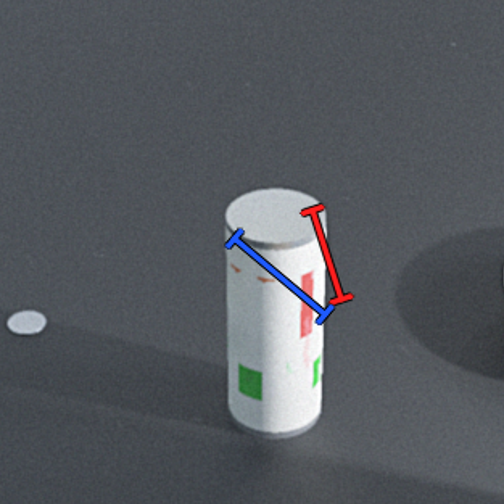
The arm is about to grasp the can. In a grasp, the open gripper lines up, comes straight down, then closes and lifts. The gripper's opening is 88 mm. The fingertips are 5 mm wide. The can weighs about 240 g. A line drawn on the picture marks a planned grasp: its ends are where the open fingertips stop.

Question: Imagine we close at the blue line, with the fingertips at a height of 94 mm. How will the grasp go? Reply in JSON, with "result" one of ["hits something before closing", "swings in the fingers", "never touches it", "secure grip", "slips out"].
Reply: {"result": "secure grip"}
